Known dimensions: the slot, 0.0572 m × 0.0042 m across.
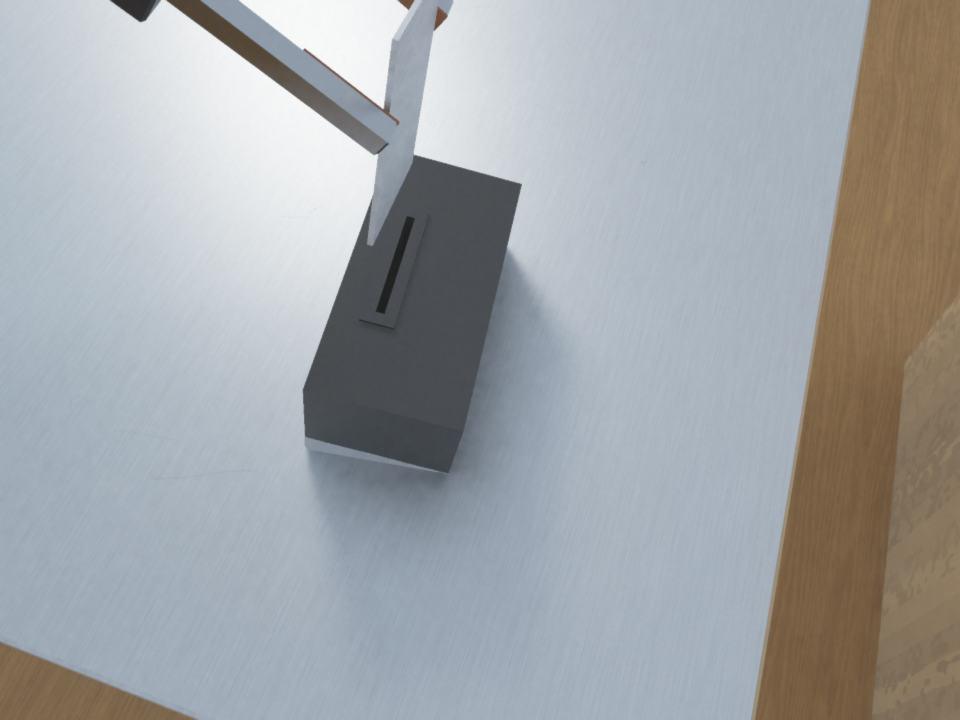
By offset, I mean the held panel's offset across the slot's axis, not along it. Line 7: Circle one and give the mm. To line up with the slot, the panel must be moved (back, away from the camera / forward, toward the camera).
Back, away from the camera, 1.7 mm
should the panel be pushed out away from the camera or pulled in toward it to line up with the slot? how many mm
pushed out away from the camera, 1.7 mm
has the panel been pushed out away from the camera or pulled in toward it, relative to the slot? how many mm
pulled in toward the camera, 1.7 mm
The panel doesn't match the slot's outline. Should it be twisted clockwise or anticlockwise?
anticlockwise
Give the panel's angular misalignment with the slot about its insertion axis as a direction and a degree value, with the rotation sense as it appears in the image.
clockwise 3.5 deg
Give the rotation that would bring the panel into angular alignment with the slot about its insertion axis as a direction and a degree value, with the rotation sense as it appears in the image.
anticlockwise 3.5 deg
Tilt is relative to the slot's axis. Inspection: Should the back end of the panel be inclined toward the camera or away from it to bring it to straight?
The back end should be inclined 8.1° toward the camera.
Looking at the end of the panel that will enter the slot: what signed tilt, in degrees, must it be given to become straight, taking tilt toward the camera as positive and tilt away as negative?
-8.1°
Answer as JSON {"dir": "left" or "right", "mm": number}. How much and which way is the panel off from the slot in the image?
{"dir": "left", "mm": 5.5}
